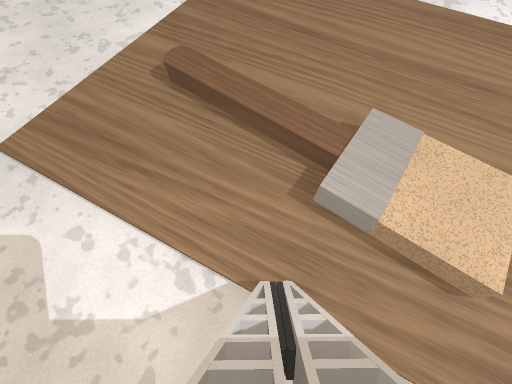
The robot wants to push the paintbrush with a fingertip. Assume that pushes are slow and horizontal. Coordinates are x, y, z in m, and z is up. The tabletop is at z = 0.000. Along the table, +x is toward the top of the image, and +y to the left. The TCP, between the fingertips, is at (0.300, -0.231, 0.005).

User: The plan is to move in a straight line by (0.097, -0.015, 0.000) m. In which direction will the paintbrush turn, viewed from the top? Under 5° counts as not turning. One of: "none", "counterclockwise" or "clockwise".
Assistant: clockwise
